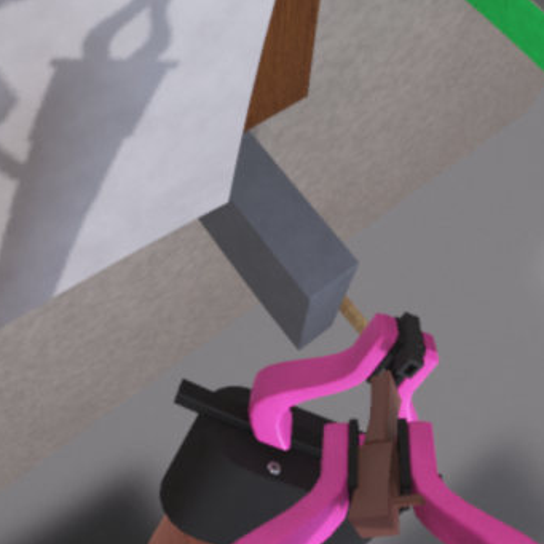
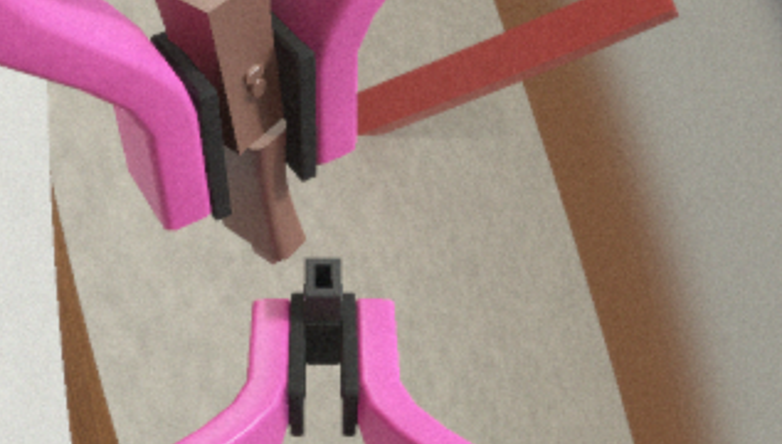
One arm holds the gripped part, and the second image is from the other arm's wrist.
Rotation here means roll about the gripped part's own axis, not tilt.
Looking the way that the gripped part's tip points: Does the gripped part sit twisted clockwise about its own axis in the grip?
No
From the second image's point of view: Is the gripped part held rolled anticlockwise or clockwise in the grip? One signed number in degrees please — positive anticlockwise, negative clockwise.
17
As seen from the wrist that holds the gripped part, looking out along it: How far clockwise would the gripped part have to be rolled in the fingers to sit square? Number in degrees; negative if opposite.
17
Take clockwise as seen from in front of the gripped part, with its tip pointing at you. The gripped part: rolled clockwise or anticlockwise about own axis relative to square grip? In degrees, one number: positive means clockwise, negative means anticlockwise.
17
